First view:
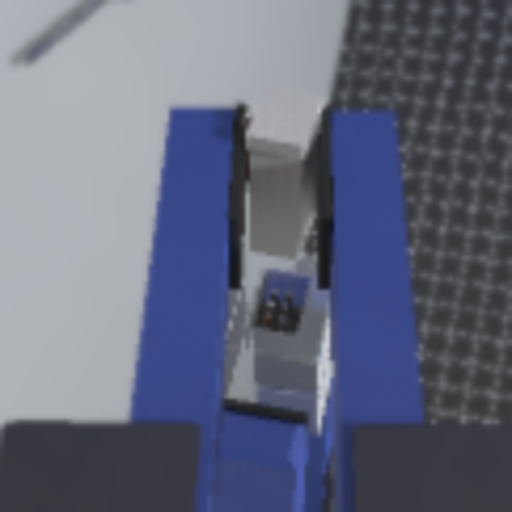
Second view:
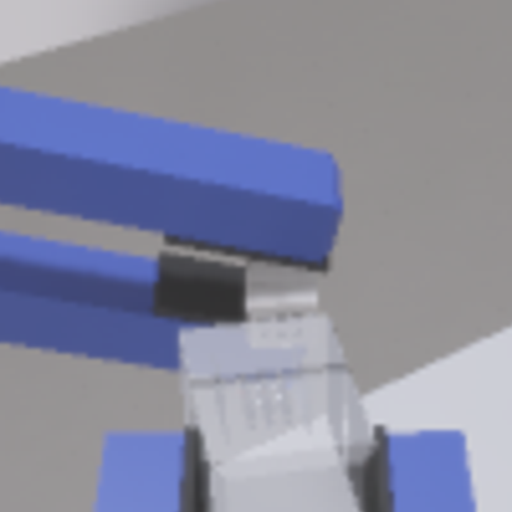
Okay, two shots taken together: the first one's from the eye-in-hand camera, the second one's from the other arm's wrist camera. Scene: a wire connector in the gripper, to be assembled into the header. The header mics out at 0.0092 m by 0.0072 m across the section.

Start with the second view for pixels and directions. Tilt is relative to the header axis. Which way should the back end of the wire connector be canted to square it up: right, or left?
It should be canted left.
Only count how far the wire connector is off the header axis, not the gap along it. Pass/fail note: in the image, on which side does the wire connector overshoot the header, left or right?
Right
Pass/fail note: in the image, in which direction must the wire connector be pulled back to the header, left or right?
Left
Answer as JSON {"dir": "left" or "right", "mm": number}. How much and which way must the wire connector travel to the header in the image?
{"dir": "left", "mm": 4.8}
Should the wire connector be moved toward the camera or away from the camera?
toward the camera
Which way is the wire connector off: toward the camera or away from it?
Away from the camera, 1.3 mm.
